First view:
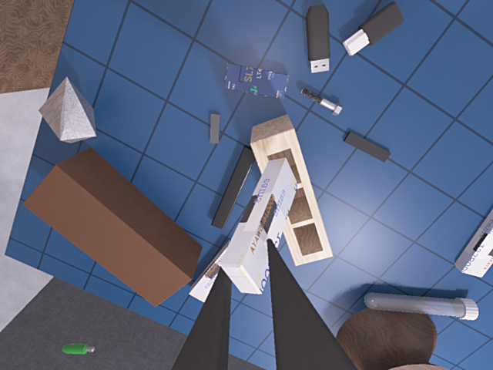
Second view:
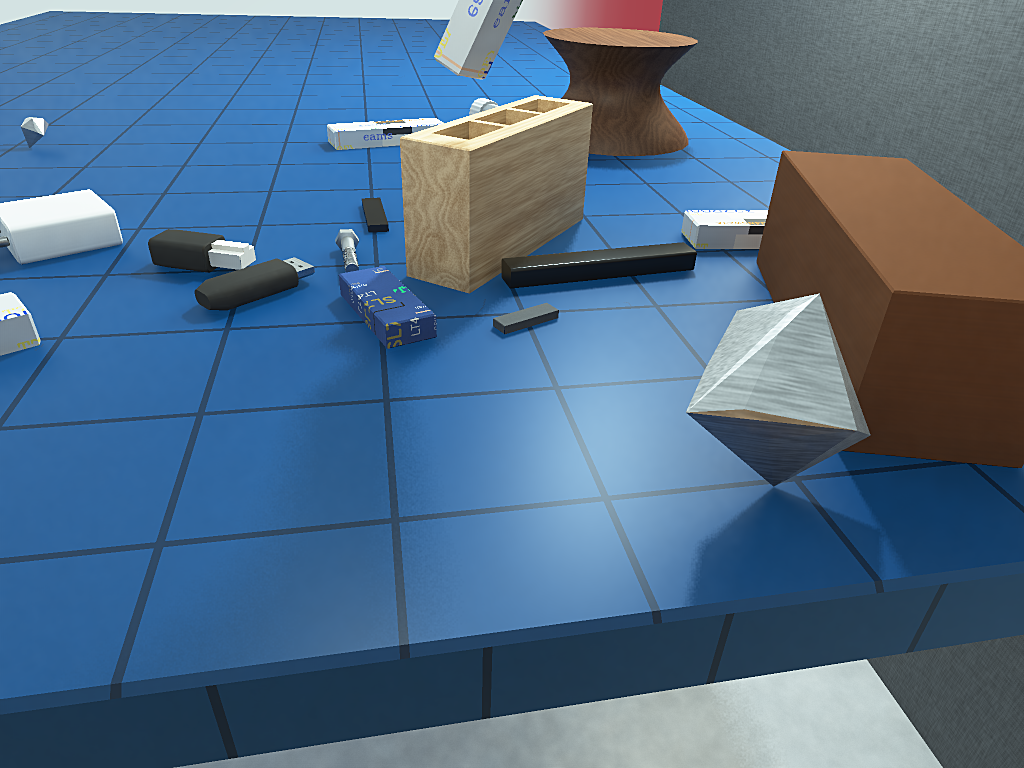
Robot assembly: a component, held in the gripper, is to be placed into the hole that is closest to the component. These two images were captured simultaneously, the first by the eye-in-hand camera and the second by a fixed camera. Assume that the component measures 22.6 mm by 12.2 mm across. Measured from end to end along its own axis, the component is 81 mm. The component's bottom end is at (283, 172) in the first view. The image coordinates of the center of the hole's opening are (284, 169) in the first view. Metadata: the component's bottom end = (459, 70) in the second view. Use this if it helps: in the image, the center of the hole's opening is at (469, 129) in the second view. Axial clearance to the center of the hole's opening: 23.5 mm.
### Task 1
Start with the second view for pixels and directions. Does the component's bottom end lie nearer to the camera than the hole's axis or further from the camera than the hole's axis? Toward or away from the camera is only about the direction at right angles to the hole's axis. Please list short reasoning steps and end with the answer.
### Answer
The second view: tip at (459, 70), hole at (469, 129)
The first view: tip at (283, 172), hole at (284, 169)
Let g be the gap along the axis, d the offset away from the second view's camera, and s the offset to the right in the second view
s ≈ -3.9 mm
In the second view it looks 21.7 mm out along the axis: 0.98 g + 0.22 d = 21.7
In the first view it looks 1.6 mm out along the axis: 0.35 g + 0.73 d + 0.59 s = 1.6
Solving: g = 23.5 mm, d = -5.9 mm
Answer: nearer

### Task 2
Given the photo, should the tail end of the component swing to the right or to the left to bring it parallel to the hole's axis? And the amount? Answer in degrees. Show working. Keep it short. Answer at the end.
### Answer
Tip at (459, 70)
20 mm back along its center line: (482, 19)
If it were straight, that would be at (458, 12)
The difference has a component of 23.8 px to the right
At about 2.68 px/mm, that's 23.8 / 2.68 = 8.9 mm
Its tail end leans asin(8.9 / 20) = 26° that way, so its tip points to the left
Answer: left, 26°

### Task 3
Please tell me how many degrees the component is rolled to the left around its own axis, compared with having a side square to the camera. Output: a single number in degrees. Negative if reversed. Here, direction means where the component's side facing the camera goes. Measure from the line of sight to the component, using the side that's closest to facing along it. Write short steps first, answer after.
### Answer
Across its tip, its midline runs from (449, 63) to (469, 77)
Square to the camera, that would run from (447, 63) to (471, 77)
So it's rolled about 26° to the left
Answer: 26
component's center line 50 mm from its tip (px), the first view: (260, 229)
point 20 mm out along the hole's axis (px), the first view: (286, 179)
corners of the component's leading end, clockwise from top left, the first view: (270, 160), (285, 158), (296, 183), (282, 184)
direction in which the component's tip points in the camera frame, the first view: [0.34, -0.65, 0.68]
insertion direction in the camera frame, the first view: [0.05, -0.39, 0.92]
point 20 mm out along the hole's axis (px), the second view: (469, 77)
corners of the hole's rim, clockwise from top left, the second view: (431, 133), (469, 120), (505, 126), (469, 139)
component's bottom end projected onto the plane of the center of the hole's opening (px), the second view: (459, 133)
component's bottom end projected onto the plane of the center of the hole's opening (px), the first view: (281, 160)
